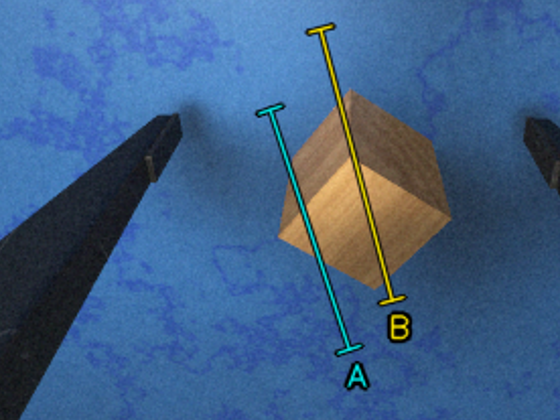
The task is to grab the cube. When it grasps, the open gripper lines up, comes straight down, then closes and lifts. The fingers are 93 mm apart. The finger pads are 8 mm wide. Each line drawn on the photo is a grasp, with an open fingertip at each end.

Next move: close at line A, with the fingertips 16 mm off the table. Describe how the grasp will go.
It slips out as the fingers close.
